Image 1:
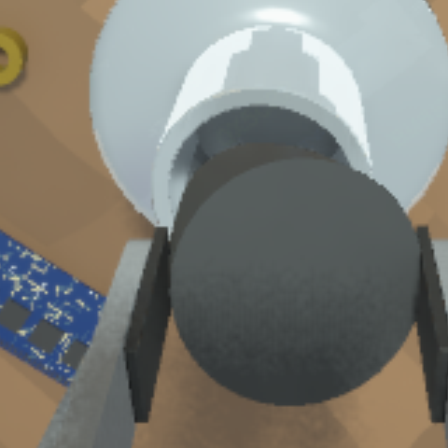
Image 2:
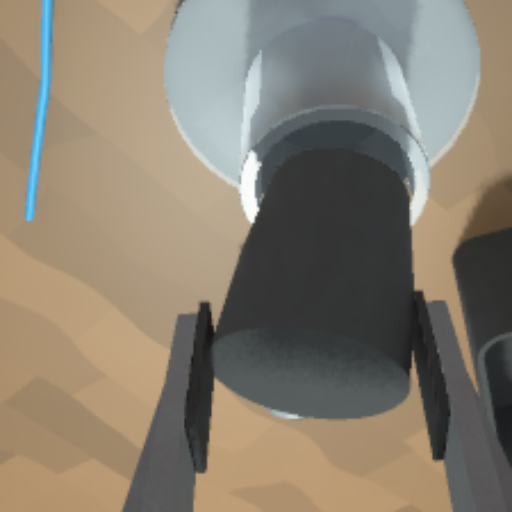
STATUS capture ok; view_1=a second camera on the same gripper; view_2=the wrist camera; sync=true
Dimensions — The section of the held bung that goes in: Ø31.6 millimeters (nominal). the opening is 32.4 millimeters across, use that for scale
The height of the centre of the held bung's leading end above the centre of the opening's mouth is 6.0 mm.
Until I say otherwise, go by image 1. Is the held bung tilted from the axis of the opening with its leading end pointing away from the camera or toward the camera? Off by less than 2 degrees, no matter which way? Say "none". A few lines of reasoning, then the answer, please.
Leading end at (257, 222)
30 mm back along its center line: (288, 269)
If it were straight, that would be at (246, 317)
The difference has a component of 47.5 px toward the camera
At about 6.19 px/mm, that's 47.5 / 6.19 = 7.7 mm
Its rear end leans asin(7.7 / 30) = 15° that way, so its leading end points away from the camera
So: away

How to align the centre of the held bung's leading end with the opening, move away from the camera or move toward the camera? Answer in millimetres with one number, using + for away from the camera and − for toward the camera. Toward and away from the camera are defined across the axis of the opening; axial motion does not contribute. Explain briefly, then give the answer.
Image 1: leading end at (257, 222), opening at (261, 193)
Image 2: leading end at (339, 197), opening at (335, 189)
Let g be the gap along the axis, d the offset away from image 1's camera, and s the offset to the right in image 1
s ≈ -0.1 mm
In image 1 it looks 4.9 mm out along the axis: 0.42 g + 0.91 d = 4.9
In image 2 it looks 1.5 mm out along the axis: 0.59 g - 0.79 d - 0.15 s = 1.5
Solving: g = 6.0 mm, d = 2.6 mm
So: -2.6
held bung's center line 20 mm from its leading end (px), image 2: (324, 283)
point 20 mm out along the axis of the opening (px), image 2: (342, 255)
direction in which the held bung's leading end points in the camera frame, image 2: [0.17, -0.69, 0.70]
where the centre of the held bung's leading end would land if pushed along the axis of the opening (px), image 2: (337, 179)
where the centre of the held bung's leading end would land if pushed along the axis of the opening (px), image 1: (259, 207)

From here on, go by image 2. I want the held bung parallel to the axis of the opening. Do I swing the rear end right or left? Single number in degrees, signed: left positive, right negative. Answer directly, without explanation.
-12

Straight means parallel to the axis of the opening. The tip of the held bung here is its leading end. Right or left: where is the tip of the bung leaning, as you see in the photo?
right
